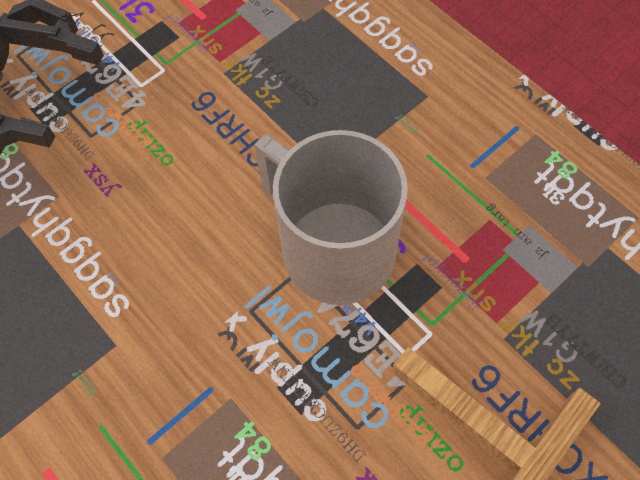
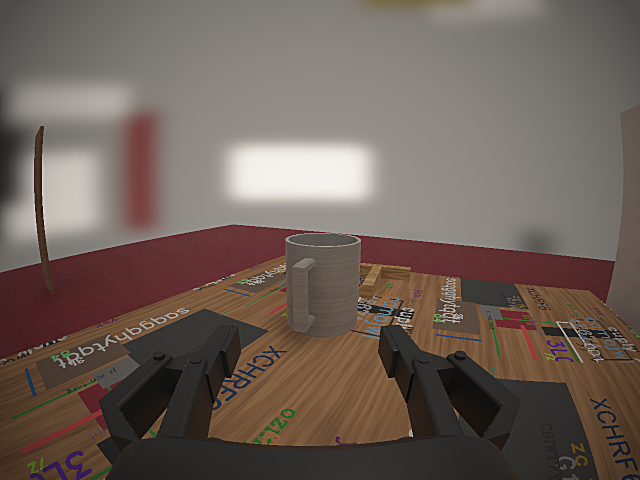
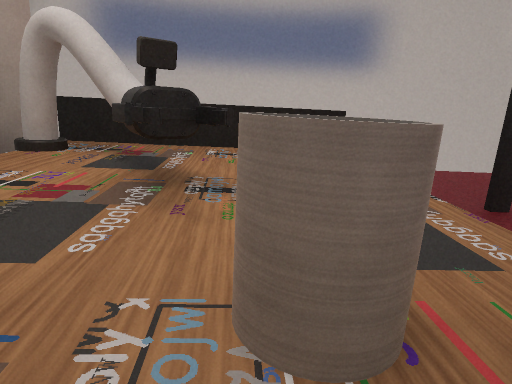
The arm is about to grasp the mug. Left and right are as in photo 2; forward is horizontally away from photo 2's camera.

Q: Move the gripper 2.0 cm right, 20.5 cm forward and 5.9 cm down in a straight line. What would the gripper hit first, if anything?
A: The mug
